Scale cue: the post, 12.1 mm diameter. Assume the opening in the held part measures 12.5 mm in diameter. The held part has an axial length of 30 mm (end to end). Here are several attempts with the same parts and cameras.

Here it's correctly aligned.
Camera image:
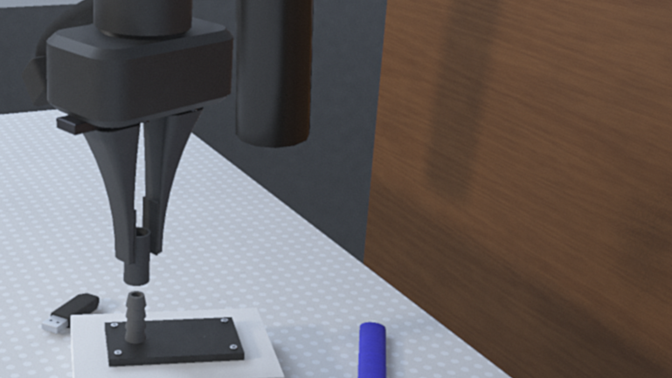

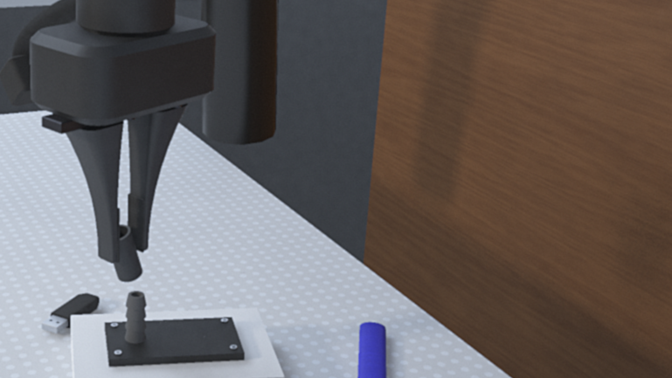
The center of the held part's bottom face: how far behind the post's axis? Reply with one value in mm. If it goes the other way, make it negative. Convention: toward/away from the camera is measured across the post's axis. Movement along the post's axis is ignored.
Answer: 4.3

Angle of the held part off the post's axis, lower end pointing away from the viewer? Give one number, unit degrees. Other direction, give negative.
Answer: 13

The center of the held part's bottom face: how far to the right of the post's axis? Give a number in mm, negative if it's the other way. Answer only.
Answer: -3.5
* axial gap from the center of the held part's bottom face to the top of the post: 10.7 mm

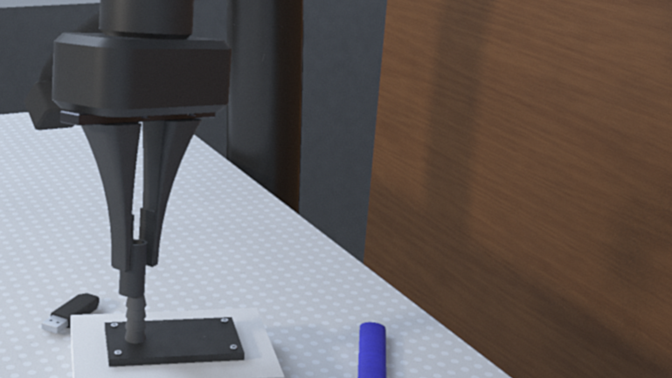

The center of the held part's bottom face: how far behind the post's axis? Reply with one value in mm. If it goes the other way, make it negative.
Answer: -2.0

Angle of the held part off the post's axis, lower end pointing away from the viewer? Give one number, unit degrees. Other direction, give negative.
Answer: -11

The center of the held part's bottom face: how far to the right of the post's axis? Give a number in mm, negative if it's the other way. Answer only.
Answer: -2.6
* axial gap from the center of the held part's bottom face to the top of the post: 1.5 mm

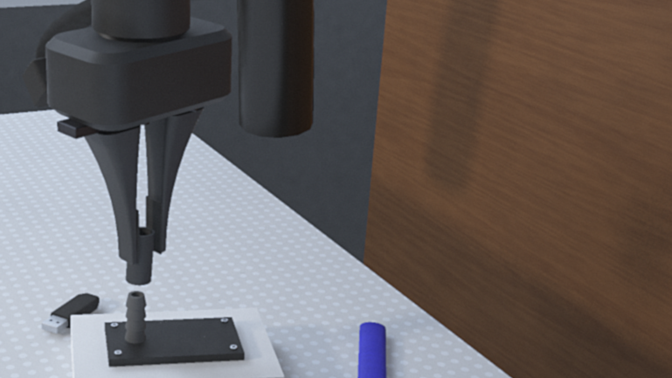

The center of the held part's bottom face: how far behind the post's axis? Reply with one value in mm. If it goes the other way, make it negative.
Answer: 2.9

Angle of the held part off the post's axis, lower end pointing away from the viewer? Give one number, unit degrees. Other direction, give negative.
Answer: -2

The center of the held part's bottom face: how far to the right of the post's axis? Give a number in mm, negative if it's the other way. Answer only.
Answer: 1.1
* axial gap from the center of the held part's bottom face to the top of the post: 7.5 mm

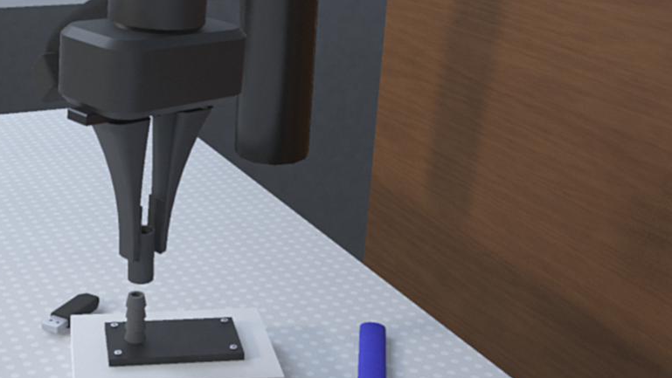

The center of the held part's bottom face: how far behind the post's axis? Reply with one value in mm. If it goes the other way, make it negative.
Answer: -2.6

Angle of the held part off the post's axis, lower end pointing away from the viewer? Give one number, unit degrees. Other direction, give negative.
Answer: 0

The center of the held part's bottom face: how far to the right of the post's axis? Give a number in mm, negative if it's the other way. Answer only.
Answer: 2.4
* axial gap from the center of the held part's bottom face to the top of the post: 11.1 mm

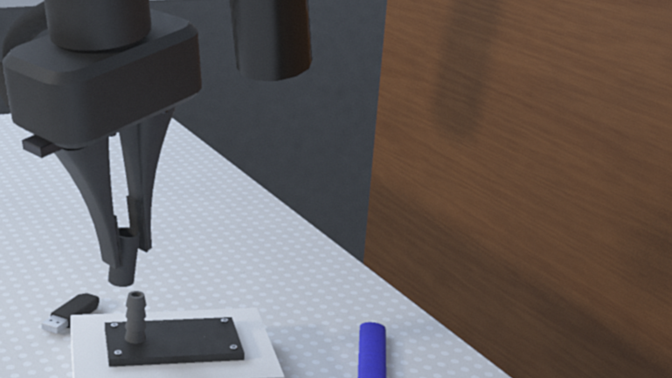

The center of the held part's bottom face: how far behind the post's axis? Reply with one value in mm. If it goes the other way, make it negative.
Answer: -6.2

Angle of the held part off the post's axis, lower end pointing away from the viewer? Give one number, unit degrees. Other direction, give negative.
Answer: 1

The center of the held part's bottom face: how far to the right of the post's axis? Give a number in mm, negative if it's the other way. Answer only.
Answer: -8.7
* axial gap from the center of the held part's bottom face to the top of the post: 11.5 mm

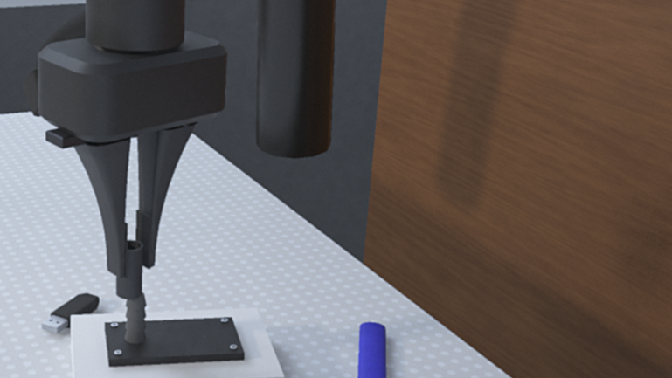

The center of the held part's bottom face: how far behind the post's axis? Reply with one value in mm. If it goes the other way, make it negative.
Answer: -2.3

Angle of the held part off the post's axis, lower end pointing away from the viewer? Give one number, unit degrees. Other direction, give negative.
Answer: 0

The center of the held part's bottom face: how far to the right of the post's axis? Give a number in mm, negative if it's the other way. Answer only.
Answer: -4.1
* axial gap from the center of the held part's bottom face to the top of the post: 1.7 mm

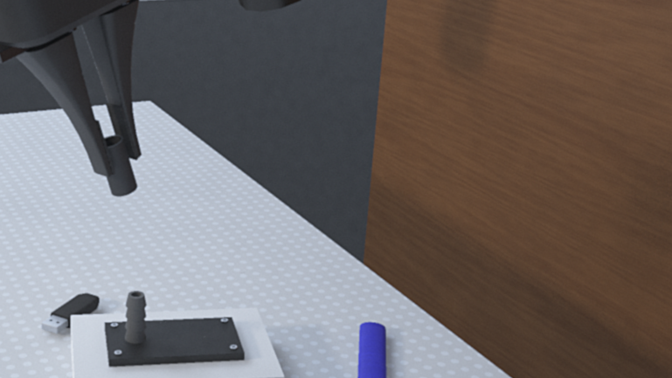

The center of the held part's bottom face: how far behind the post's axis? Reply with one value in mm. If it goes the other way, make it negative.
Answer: -5.5

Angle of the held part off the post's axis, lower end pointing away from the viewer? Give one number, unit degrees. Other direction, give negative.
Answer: 6

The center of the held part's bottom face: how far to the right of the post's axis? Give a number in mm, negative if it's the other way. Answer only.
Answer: -7.3
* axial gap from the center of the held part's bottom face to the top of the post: 65.9 mm
